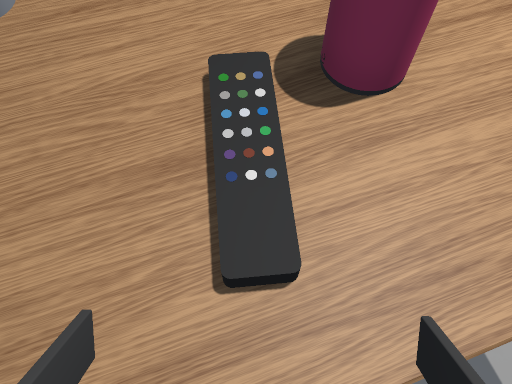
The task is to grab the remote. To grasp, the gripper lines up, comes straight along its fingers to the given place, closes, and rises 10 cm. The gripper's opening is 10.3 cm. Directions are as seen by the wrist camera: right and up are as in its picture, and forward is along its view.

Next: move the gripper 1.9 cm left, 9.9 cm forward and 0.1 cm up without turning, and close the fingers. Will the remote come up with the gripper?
Yes.

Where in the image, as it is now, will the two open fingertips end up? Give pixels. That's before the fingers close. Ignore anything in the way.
(129, 270) and (314, 274)

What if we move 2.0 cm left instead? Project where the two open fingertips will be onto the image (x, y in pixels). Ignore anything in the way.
(33, 333) and (356, 340)
